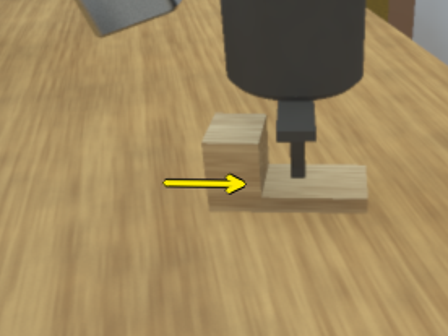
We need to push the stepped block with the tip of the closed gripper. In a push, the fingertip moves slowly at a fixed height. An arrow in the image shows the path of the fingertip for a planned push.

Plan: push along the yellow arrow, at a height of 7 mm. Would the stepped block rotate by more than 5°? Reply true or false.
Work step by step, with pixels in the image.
The push goes from [166, 182] to [241, 183].
In the image, it goes mostly right.
The center of mass is at [263, 170]. Projected to the push's height, it's at [264, 184].
The push's line passes through the center of mass.
Pushing right, through the center of mass, slides it with almost no turn.
Answer: false
